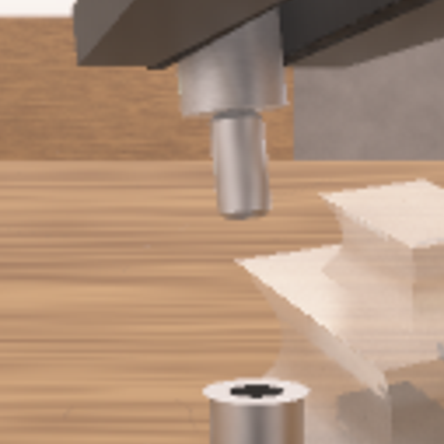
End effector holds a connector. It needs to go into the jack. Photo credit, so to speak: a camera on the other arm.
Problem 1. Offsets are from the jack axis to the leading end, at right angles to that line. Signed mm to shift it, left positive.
-1 mm

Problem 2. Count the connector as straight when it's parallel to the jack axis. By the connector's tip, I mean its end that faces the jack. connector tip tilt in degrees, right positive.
5.6

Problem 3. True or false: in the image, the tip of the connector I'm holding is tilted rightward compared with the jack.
True
